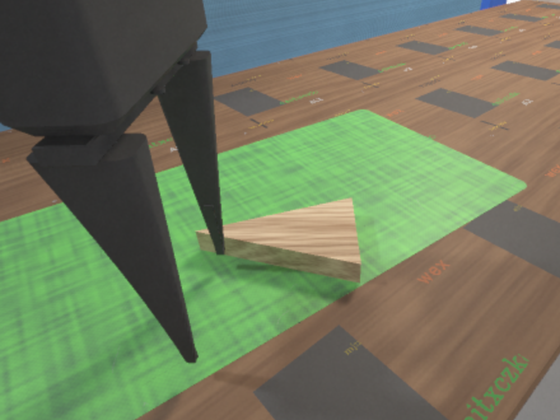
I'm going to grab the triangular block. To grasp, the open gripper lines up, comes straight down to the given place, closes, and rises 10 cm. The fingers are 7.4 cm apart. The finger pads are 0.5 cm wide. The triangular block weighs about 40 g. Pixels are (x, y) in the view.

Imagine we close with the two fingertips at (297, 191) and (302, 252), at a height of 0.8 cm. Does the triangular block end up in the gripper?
No.
